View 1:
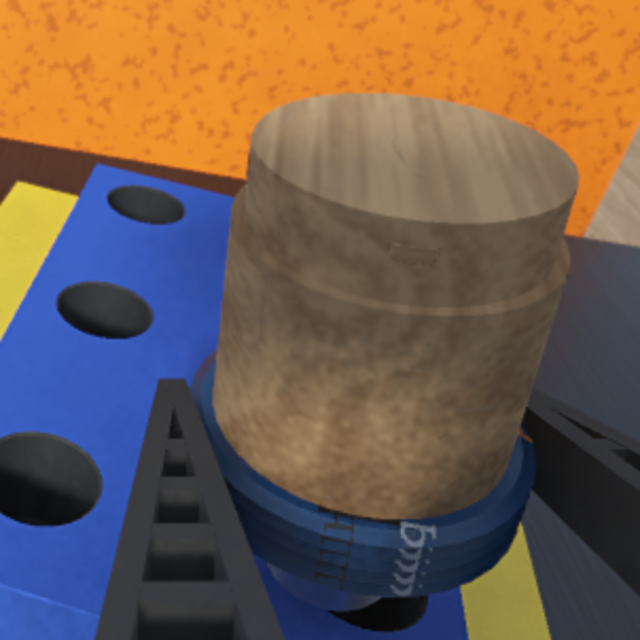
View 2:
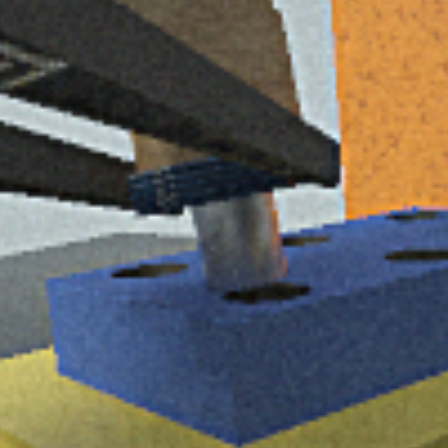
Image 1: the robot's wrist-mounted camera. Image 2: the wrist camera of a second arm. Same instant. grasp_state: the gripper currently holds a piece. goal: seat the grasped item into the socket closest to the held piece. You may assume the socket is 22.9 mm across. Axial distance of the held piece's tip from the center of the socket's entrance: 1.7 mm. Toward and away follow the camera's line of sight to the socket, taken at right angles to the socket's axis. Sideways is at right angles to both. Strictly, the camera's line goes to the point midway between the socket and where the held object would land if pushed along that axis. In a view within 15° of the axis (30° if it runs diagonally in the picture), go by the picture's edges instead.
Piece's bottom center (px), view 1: (326, 560)
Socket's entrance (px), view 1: (359, 572)
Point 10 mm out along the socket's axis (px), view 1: (376, 533)
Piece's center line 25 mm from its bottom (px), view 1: (347, 453)
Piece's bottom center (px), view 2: (248, 284)
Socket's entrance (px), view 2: (266, 292)
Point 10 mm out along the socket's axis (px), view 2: (263, 255)
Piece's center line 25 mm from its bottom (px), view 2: (229, 192)
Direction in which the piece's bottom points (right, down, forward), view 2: [0.19, 0.98, 0.09]
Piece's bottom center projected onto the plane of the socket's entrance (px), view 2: (249, 290)
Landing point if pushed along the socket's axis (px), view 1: (323, 566)
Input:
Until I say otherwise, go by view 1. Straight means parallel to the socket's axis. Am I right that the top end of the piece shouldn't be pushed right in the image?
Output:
No
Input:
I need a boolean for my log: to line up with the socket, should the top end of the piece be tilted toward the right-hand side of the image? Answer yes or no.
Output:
yes
